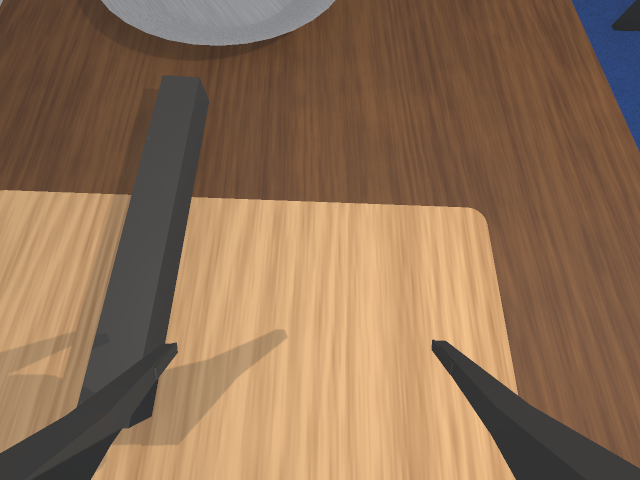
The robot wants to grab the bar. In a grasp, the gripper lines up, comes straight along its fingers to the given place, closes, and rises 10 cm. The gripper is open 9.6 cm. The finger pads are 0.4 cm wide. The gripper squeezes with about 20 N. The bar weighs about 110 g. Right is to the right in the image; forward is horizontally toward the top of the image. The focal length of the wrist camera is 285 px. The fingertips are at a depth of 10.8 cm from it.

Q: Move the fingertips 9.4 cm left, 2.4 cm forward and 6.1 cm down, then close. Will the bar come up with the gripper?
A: Yes

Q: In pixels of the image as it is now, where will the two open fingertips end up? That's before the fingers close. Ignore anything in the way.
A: (65, 299) and (230, 299)
